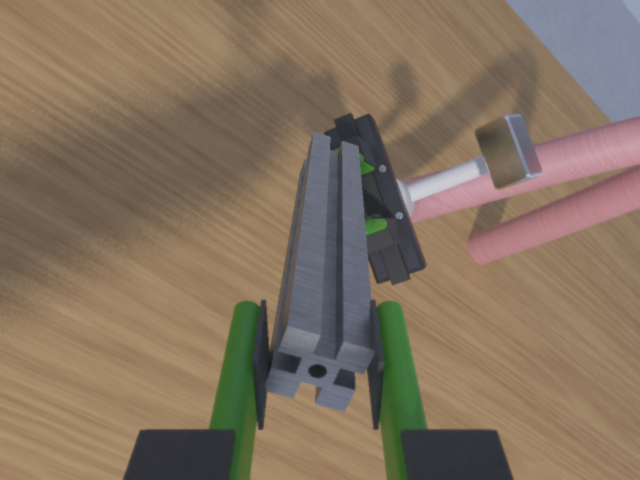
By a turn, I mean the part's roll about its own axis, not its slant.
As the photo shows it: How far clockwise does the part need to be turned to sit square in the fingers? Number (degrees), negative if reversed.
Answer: -18.2
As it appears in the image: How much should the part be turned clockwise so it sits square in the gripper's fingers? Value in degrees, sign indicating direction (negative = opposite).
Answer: -18.2
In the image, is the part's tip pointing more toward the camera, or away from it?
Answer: Away
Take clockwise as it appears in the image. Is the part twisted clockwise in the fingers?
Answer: Yes
